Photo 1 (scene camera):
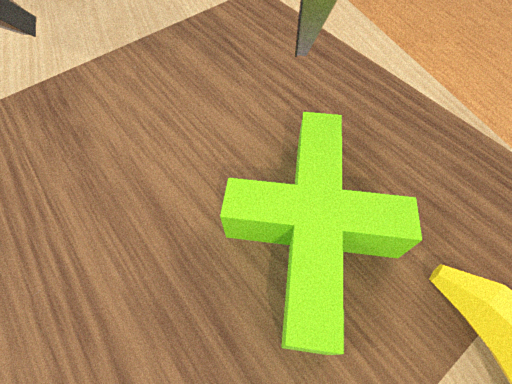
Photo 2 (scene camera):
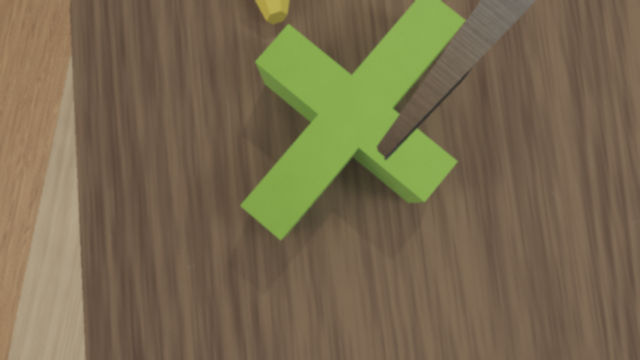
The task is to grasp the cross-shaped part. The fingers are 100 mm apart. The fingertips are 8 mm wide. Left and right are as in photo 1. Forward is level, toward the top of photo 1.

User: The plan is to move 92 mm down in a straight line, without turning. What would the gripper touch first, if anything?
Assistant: The cross-shaped part
